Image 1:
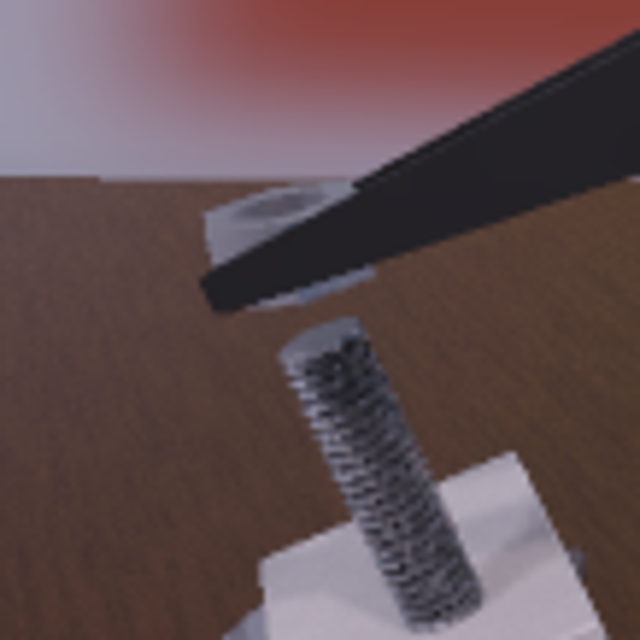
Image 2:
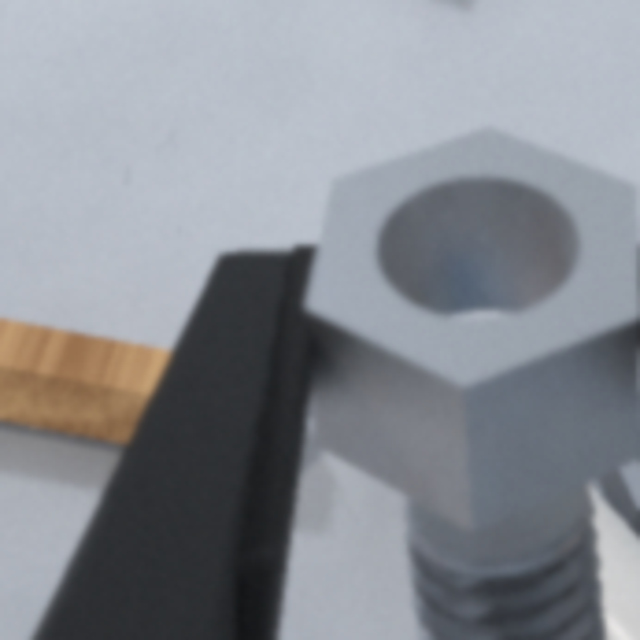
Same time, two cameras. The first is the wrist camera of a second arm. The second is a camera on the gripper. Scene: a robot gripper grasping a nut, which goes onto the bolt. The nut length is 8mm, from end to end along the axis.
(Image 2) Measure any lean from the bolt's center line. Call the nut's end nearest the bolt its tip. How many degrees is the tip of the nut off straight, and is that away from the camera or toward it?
10.7°, away from the camera
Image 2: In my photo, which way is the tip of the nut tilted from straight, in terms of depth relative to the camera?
Away from the camera
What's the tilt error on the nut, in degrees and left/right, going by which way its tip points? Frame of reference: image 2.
3.0° left
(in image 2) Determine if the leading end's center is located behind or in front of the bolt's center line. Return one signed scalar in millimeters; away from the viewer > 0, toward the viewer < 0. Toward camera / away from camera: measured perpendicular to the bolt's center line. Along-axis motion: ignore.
0.0
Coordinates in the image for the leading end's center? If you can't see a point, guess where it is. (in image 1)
(296, 283)
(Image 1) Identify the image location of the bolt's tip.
(320, 336)
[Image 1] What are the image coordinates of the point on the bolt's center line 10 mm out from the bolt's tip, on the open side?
(282, 252)
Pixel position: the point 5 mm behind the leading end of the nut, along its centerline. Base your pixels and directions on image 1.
(286, 238)
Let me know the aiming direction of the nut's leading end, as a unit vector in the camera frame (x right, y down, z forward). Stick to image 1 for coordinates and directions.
[0.18, 0.95, 0.24]
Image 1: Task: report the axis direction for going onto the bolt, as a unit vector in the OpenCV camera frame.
[0.37, 0.90, 0.24]
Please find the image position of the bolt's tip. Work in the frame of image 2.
(497, 498)
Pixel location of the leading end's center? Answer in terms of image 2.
(484, 383)
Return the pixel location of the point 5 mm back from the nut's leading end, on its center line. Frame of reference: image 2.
(480, 302)
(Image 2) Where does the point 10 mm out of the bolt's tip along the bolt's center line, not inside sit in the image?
(476, 314)
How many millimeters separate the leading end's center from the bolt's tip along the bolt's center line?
6.3 mm
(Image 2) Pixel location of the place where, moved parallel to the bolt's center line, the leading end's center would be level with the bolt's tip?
(497, 498)
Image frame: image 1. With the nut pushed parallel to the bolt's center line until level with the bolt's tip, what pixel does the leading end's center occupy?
(320, 336)
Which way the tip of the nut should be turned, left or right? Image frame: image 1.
It should be turned to the right.
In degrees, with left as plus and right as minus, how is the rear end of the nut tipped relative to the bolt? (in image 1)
-11.0°
